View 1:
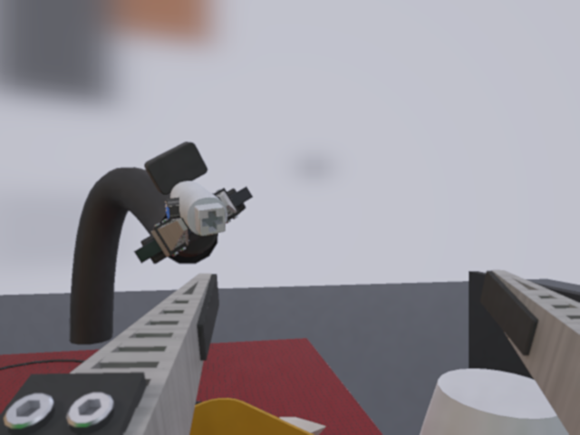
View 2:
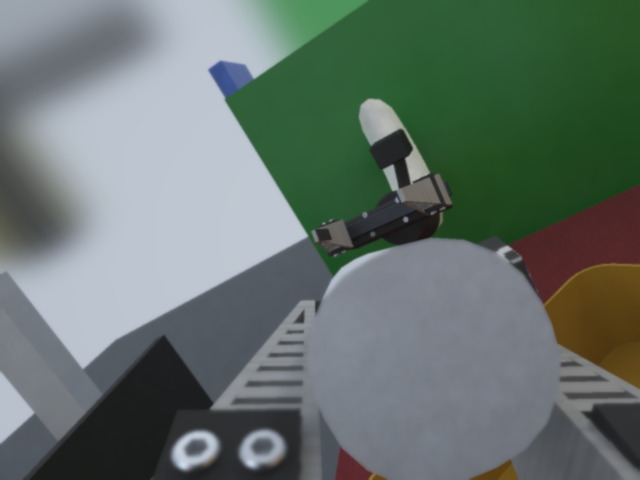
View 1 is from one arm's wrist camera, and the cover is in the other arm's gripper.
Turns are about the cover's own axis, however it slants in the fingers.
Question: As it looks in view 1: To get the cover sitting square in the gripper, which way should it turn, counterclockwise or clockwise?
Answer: counterclockwise

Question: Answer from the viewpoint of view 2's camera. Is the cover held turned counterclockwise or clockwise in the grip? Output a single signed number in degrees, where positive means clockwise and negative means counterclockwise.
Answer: -23

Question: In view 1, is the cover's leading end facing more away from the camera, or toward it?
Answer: toward
